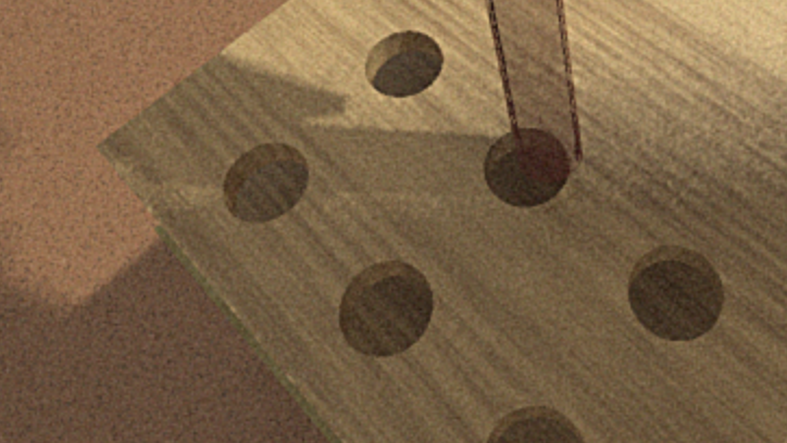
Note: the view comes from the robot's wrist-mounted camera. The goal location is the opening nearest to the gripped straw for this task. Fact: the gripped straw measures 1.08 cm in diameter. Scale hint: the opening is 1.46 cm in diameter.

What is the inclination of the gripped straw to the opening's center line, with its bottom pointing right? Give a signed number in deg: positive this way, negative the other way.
2

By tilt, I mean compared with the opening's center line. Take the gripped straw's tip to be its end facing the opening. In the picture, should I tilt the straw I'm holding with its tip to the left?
Yes

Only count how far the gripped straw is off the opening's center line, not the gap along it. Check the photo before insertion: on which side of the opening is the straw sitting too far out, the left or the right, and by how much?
The right, 4.1 mm

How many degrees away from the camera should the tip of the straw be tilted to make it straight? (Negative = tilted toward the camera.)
11°

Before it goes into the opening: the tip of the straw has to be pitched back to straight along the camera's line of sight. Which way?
Away from the lens
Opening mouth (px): (526, 166)
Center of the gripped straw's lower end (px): (550, 155)
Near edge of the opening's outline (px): (531, 206)
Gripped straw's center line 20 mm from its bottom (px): (536, 73)
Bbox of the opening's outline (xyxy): [484, 127, 569, 207]
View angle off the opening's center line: 26°
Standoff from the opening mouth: 3.6 mm
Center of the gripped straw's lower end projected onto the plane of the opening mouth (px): (551, 165)
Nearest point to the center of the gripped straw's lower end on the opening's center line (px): (525, 156)
